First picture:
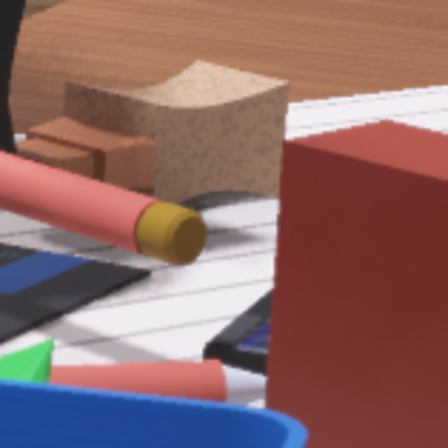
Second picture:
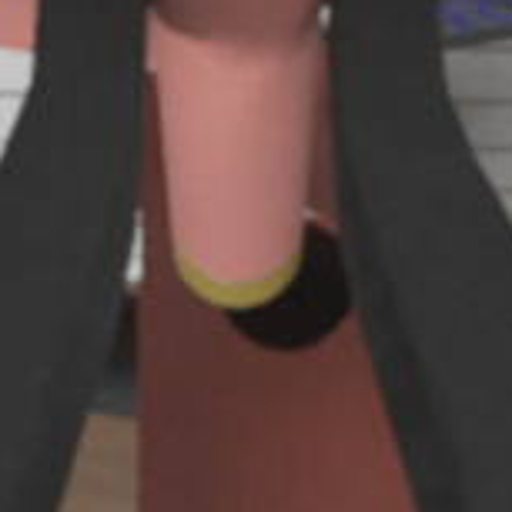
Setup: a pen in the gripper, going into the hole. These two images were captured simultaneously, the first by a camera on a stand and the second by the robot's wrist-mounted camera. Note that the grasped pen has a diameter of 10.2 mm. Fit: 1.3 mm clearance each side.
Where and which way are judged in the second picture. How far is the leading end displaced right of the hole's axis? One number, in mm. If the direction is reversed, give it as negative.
-1
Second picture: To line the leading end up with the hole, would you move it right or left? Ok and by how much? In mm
Right, 1 mm
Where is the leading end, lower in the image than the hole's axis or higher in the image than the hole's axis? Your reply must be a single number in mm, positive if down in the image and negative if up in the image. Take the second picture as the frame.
4
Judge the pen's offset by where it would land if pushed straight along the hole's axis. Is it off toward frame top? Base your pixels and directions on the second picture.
No
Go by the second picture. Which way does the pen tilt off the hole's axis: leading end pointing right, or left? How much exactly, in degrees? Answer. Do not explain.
Left, 6.4°
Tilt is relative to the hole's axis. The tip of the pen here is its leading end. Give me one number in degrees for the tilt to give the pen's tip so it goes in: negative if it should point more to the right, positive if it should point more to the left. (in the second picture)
-6.4°
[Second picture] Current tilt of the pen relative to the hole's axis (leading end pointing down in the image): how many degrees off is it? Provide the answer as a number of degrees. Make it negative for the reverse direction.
0.6
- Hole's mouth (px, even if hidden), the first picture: (320, 294)
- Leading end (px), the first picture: (189, 239)
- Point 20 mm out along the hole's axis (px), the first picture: (231, 270)
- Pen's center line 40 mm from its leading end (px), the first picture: (41, 193)
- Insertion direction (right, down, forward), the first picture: [0.82, 0.18, -0.54]
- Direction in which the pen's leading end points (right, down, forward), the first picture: [0.75, 0.18, -0.63]
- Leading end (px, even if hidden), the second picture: (237, 245)
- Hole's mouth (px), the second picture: (286, 280)
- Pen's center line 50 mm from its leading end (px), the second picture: (237, 42)
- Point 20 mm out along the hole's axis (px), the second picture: (264, 226)
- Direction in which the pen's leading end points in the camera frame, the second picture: [0.00, 0.38, 0.92]
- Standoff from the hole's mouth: 29 mm
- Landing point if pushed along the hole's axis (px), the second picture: (273, 322)
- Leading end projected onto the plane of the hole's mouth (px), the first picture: (317, 274)
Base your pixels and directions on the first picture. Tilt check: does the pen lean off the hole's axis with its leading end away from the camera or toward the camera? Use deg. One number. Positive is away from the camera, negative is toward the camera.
-6.2
